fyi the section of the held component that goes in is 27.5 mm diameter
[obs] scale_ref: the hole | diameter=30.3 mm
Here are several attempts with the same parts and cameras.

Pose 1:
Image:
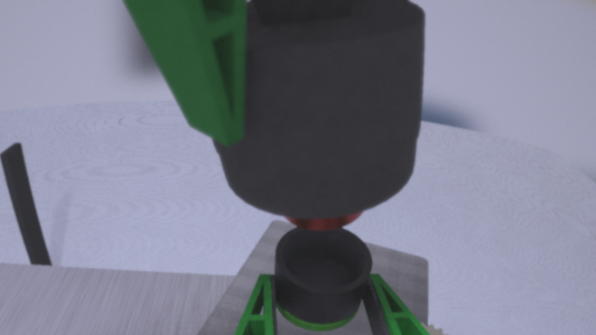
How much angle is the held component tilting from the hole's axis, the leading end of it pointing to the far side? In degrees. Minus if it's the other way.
5

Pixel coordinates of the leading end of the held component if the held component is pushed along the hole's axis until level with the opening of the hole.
(312, 267)

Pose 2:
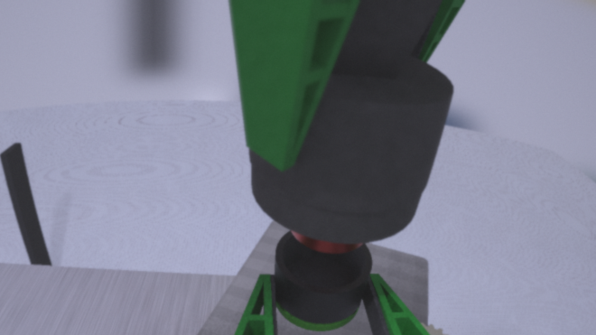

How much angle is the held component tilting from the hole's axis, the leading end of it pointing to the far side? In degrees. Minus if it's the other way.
0

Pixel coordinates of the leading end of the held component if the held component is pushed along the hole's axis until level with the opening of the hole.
(323, 256)

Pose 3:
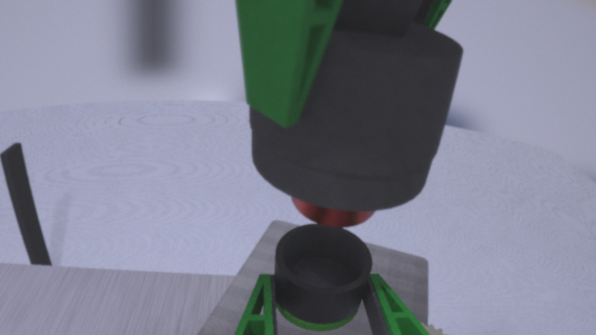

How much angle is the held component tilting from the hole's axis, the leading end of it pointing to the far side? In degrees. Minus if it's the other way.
0

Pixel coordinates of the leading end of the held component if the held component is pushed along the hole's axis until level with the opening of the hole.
(324, 255)

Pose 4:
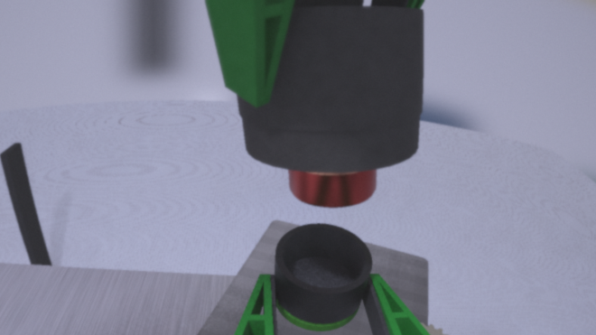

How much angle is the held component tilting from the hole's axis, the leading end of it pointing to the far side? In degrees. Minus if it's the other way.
-9

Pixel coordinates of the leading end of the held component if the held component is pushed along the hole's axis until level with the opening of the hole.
(322, 250)

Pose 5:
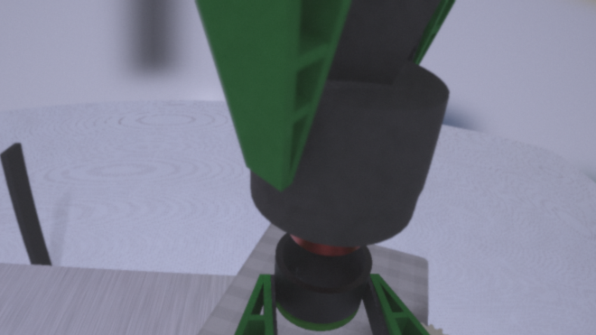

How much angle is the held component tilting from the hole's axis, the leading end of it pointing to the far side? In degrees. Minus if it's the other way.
0

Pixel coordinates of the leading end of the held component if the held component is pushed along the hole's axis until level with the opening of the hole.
(323, 254)

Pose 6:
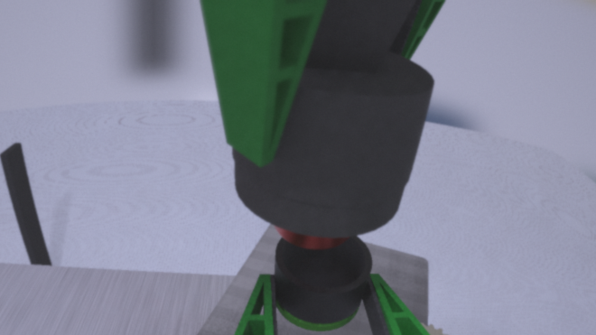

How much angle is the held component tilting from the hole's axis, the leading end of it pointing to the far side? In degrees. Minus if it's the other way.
-1

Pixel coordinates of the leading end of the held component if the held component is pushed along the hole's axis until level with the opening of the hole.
(308, 253)

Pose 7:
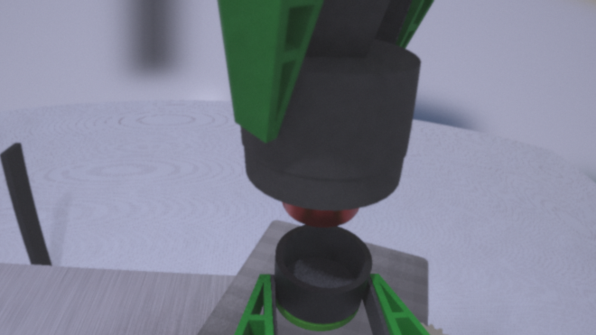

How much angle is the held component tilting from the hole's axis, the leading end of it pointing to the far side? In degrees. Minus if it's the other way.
-2

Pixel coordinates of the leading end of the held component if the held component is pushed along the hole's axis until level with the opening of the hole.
(316, 234)

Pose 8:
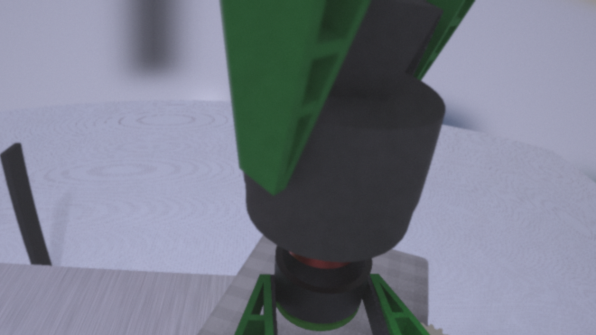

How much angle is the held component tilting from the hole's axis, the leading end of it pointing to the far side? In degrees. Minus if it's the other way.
0

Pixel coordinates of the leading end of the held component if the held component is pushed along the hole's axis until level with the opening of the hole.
(319, 259)
